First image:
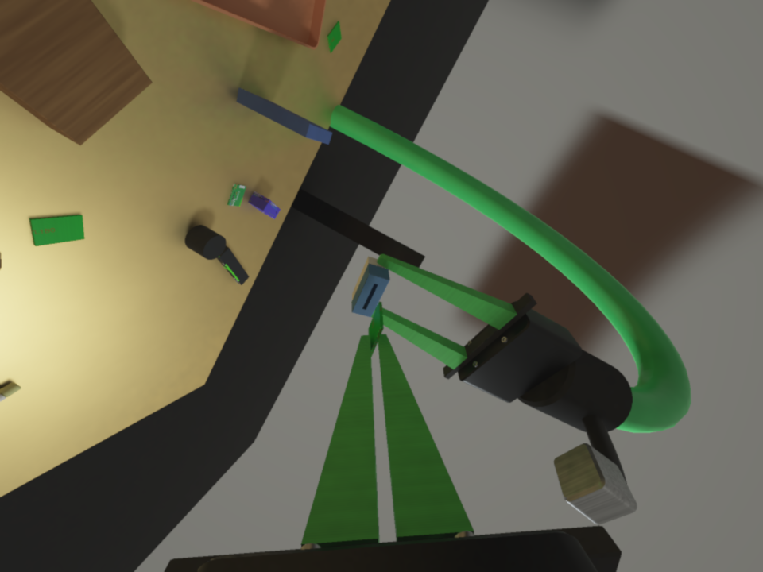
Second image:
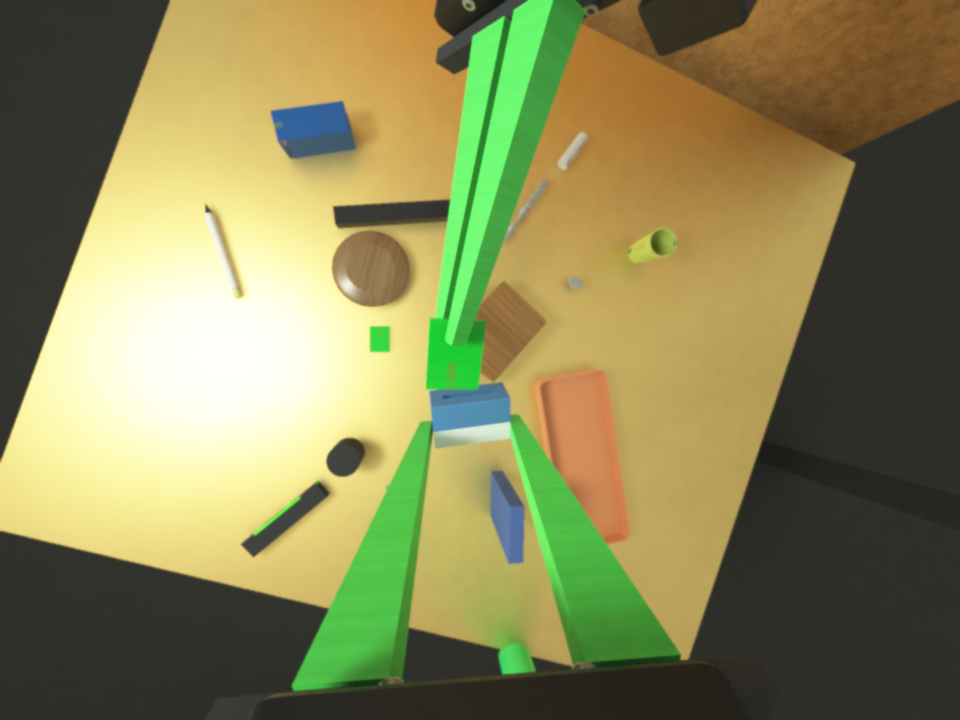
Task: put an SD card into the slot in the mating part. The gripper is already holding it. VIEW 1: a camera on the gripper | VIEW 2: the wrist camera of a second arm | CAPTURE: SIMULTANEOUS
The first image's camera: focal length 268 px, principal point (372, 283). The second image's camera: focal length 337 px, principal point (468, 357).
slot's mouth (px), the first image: (369, 297)
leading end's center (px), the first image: (375, 315)
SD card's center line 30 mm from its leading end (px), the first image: (375, 341)
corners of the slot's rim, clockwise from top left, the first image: (374, 283), (378, 284), (365, 309), (362, 308)
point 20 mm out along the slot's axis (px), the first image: (370, 316)
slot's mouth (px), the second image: (468, 394)
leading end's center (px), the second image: (452, 388)
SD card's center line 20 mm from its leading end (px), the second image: (455, 346)
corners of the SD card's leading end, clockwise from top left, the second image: (425, 387), (477, 387), (478, 389), (425, 389)
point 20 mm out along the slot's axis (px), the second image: (466, 357)
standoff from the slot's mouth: 8 mm
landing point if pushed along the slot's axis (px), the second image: (453, 404)
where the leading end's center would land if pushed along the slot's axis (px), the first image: (374, 307)

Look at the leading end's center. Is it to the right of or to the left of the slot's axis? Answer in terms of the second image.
left

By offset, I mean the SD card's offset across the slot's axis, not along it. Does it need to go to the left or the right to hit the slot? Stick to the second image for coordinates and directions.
right

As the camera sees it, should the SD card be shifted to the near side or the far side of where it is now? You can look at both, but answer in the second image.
the far side

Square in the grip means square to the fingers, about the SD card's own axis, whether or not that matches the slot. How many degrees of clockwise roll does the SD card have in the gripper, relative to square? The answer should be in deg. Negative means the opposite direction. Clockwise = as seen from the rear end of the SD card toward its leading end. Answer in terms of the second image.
+22

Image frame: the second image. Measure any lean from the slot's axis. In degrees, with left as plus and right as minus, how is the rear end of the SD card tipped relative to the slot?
-8°

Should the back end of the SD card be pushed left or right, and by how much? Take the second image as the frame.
Left, 8°

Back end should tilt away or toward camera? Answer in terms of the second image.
toward

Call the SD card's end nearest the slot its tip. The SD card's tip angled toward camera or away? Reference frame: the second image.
toward

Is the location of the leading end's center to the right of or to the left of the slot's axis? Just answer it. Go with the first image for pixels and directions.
right

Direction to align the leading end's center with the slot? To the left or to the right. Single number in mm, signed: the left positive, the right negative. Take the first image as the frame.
+3
